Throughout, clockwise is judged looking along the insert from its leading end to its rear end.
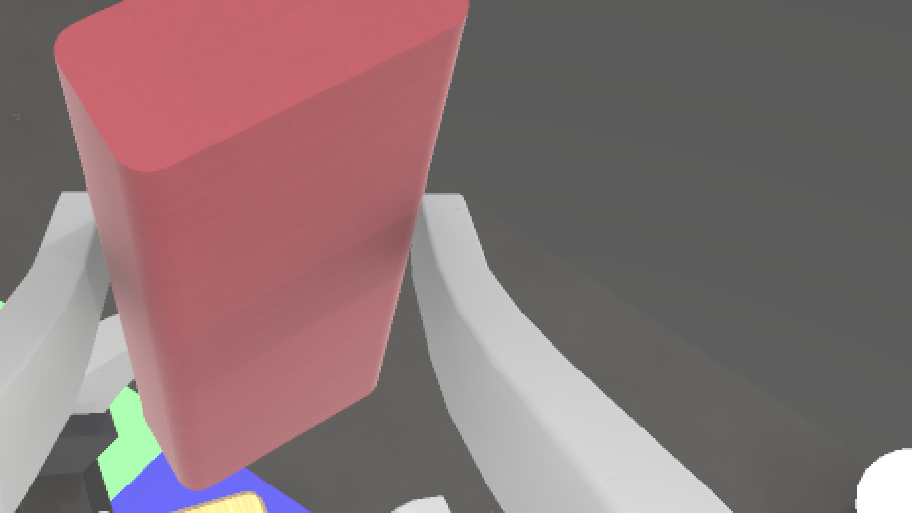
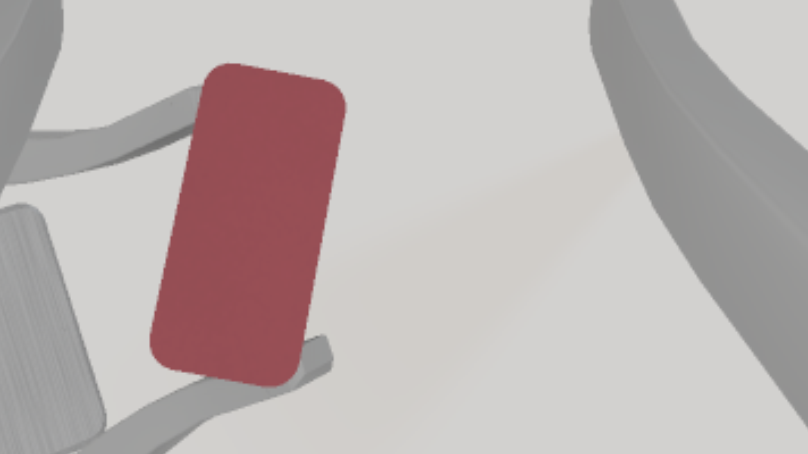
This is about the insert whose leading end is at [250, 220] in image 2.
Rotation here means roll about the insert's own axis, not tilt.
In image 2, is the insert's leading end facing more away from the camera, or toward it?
Toward

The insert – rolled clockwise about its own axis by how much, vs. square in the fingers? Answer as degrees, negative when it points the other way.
+31
